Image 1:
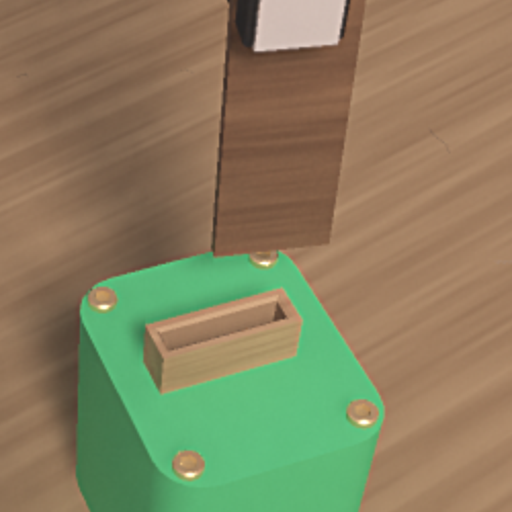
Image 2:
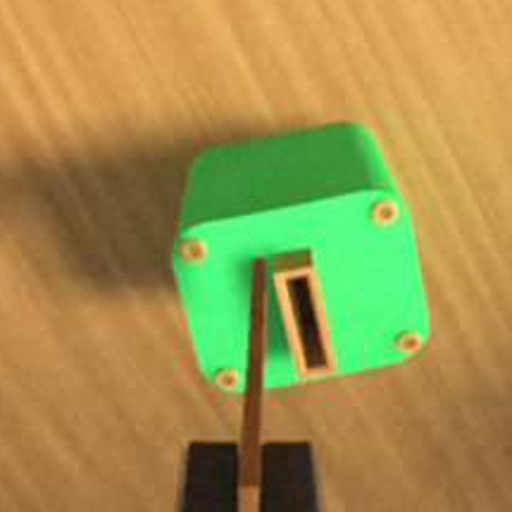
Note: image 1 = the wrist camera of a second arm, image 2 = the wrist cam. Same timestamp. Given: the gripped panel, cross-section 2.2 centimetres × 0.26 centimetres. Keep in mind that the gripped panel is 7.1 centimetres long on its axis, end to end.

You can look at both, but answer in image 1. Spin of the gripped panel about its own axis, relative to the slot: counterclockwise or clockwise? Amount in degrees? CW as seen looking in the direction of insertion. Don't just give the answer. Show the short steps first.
Across its tip, its midline runs from (212, 253) to (327, 240)
Matched to the slot, that would run from (216, 262) to (322, 232)
So it's rolled about 12° clockwise
=> Clockwise, 12°
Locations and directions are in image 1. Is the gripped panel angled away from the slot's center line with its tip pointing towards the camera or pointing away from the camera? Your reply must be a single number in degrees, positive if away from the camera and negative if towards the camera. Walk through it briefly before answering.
If it were straight, the gripped panel would be seen about 45° from end-on
It's seen about 46° from end-on
Its rear end leans 46 - 45 = 1° away from the camera, so its tip points towards the camera
=> -1
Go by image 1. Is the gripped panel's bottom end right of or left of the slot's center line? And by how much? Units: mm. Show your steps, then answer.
Tip at (270, 247), slot at (224, 322)
Gap along the axis ≈ 8.5 mm
Pushed straight in, it lands at (265, 277)
Its miss has a component of 34.3 px right
Scale that way ≈ 5.32 px/mm
Offset = 34.3 / 5.32 = 6.4 mm
=> Right, 6.4 mm
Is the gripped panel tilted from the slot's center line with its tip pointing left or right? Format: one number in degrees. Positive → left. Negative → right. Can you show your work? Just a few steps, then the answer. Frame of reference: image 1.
Tip at (270, 247)
30 mm back along its center line: (283, 123)
If it were straight, that would be at (288, 126)
The difference has a component of 5.4 px left
At about 5.82 px/mm, that's 5.4 / 5.82 = 0.9 mm
Its rear end leans asin(0.9 / 30) = 2° that way, so its tip points right
=> -2
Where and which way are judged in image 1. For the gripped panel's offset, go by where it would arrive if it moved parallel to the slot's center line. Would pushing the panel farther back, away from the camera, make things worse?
Yes
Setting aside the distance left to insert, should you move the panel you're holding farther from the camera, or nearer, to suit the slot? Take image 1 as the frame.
Nearer
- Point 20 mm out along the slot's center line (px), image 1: (233, 248)
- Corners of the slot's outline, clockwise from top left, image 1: (160, 330), (277, 298), (287, 315), (169, 347)
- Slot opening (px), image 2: (306, 325)
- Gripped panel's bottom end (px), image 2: (259, 303)
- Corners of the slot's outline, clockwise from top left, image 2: (284, 280), (306, 276), (326, 367), (305, 371)
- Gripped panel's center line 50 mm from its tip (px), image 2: (252, 453)
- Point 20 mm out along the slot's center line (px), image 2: (311, 373)
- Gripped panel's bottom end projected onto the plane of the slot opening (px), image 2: (259, 285)
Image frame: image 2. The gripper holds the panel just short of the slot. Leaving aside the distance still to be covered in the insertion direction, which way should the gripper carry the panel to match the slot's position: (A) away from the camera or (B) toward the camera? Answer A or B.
A
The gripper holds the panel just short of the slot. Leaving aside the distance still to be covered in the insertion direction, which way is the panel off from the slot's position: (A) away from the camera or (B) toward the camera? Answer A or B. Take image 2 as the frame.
B
